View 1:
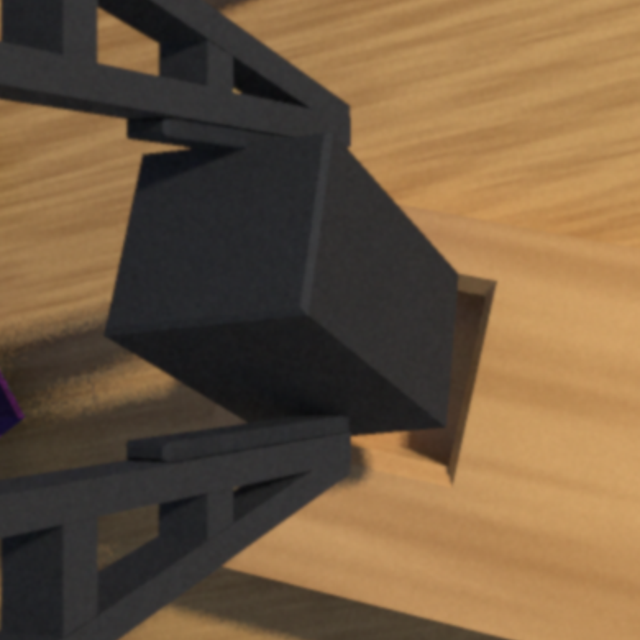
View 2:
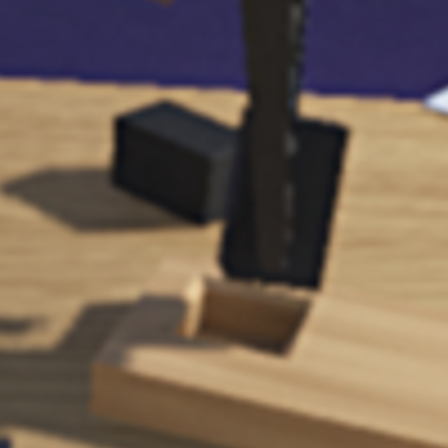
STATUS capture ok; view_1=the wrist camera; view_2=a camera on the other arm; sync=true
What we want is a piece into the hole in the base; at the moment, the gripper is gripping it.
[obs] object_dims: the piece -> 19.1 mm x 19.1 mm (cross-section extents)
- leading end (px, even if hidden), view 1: (374, 358)

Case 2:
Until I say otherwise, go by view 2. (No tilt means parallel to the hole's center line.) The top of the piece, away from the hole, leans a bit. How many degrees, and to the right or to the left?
3° to the right

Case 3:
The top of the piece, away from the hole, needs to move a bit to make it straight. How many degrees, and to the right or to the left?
3° to the left
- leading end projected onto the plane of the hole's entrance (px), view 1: (411, 361)

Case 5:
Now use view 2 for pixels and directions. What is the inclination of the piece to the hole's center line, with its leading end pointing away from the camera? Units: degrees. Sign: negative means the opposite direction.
-19

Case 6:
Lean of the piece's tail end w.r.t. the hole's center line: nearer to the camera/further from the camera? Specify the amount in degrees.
19° further
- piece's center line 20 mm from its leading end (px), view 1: (285, 284)
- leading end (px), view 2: (266, 278)
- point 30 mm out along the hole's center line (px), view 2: (257, 176)
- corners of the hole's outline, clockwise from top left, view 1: (322, 263), (478, 294), (440, 467), (284, 432)
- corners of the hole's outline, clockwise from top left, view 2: (204, 279), (304, 301), (280, 352), (173, 328)

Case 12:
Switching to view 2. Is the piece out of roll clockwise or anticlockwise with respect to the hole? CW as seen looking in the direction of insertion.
anticlockwise
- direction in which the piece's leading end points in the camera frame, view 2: [-0.17, 0.97, 0.19]
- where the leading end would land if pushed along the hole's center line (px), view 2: (261, 316)

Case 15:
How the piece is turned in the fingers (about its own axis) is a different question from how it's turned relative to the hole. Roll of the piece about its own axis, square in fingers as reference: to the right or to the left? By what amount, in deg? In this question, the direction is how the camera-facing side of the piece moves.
6° right
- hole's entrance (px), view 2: (240, 314)
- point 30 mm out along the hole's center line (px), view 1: (219, 351)
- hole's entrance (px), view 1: (380, 363)
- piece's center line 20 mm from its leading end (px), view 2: (284, 177)

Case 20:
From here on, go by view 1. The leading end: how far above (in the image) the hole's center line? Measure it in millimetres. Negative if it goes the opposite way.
0.6
